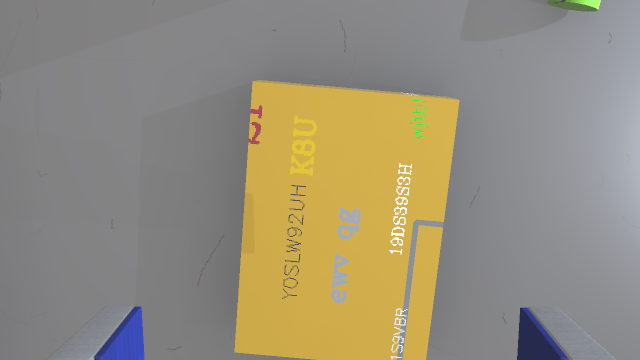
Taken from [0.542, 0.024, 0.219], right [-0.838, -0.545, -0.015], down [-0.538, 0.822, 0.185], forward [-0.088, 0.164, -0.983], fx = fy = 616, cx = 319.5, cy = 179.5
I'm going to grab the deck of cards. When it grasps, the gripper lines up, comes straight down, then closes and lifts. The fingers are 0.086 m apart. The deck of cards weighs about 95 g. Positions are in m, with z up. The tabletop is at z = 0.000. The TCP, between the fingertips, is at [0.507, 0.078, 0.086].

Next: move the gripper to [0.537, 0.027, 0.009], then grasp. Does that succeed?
Yes.

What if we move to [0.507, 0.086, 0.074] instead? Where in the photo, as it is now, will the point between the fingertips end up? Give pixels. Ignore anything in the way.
[310, 349]
